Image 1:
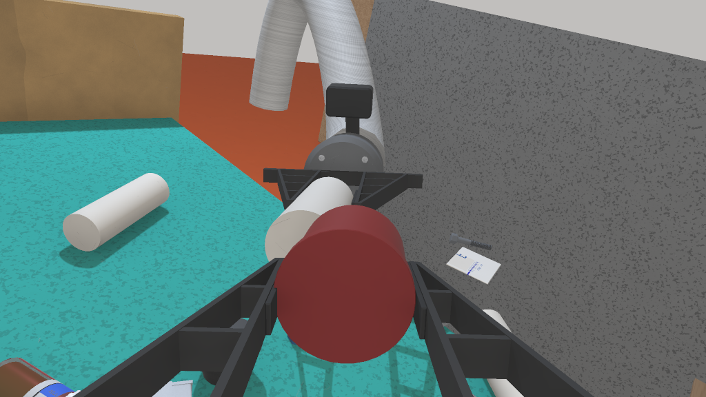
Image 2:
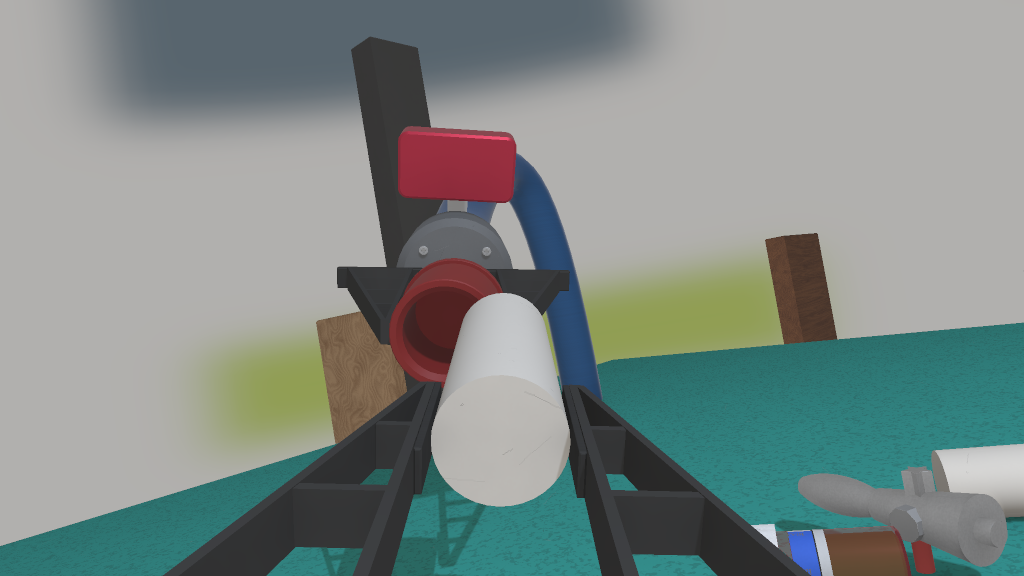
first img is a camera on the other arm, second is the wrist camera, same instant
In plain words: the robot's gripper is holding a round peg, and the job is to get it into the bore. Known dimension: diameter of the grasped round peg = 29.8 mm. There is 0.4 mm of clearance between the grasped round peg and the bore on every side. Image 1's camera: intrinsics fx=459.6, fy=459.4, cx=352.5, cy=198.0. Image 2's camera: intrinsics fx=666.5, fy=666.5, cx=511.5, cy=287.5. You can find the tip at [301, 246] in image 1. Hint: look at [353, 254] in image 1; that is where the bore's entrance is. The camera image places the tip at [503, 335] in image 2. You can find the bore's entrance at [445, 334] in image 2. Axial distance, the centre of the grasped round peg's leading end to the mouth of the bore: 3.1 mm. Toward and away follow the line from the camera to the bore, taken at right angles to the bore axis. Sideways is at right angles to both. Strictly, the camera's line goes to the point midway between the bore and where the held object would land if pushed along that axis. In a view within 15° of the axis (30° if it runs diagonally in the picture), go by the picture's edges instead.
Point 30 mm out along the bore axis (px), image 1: [357, 234]
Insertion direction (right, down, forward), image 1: [-0.06, 0.19, -0.98]
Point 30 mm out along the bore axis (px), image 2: [436, 359]
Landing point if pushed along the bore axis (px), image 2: [503, 333]
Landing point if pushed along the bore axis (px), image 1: [300, 249]
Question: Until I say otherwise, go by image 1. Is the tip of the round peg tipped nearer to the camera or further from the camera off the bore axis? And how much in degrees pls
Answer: 0°
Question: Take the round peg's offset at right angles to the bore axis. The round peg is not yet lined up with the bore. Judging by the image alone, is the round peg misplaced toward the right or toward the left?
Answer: Toward the left
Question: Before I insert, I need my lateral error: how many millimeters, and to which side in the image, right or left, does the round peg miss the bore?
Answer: 20 mm, left
